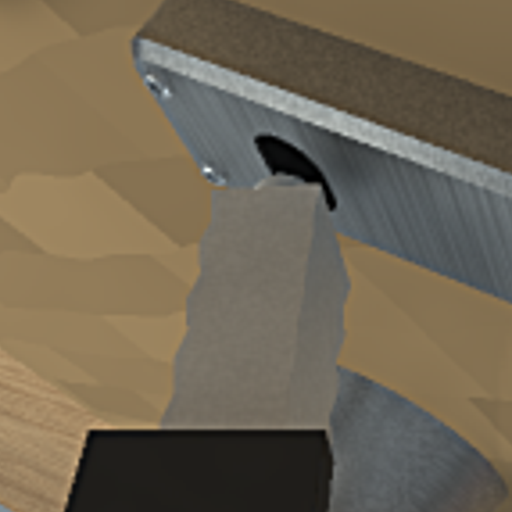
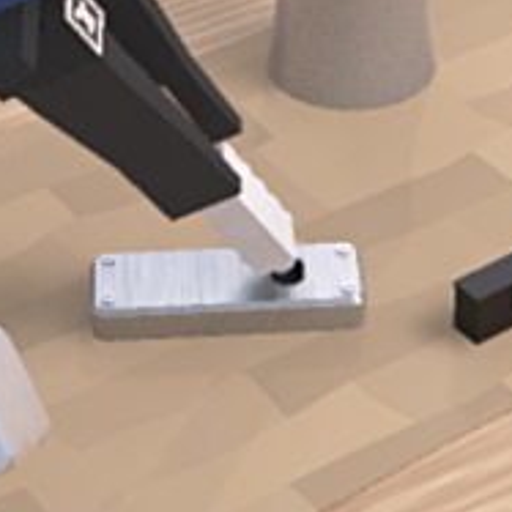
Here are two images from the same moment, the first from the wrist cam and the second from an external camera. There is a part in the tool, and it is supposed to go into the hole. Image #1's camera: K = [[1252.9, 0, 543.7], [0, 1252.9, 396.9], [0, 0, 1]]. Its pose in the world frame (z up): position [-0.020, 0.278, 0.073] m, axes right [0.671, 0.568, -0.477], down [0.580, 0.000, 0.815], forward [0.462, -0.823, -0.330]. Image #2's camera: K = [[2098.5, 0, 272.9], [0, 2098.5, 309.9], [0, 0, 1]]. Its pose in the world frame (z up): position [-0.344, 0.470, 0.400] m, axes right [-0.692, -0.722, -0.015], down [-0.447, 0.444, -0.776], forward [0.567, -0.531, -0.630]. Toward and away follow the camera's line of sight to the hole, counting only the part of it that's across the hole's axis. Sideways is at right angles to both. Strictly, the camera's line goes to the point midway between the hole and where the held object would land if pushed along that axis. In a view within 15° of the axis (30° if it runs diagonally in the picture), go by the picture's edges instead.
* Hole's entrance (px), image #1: x=296, y=173
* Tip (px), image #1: x=289, y=207
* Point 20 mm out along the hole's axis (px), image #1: x=208, y=295
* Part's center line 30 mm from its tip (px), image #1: x=258, y=395
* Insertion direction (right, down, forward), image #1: [0.48, -0.81, 0.33]
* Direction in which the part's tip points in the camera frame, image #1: [0.00, -0.81, 0.59]
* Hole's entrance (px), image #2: x=287, y=270
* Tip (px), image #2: x=283, y=256
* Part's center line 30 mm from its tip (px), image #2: x=232, y=199
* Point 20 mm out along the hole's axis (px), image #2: x=286, y=217
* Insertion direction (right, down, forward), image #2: [0.01, 0.78, 0.63]
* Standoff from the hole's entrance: 4.2 mm
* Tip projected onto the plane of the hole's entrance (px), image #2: x=283, y=267
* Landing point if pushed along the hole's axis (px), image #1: x=307, y=183
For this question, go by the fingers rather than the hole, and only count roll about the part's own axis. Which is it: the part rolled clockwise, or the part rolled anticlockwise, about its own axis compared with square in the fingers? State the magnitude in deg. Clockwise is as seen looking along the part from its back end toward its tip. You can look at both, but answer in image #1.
Anticlockwise, 4 degrees
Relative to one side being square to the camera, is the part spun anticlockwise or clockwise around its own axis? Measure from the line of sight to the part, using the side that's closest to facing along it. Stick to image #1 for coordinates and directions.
Anticlockwise
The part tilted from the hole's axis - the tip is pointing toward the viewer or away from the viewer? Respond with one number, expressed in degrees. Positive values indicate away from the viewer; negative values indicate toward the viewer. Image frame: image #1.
26
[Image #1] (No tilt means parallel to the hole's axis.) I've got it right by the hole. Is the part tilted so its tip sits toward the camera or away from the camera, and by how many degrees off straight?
Tip away from the camera, 26°
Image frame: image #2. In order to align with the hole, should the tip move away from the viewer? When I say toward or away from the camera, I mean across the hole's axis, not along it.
No
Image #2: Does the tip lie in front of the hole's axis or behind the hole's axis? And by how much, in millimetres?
Behind, 1.5 mm
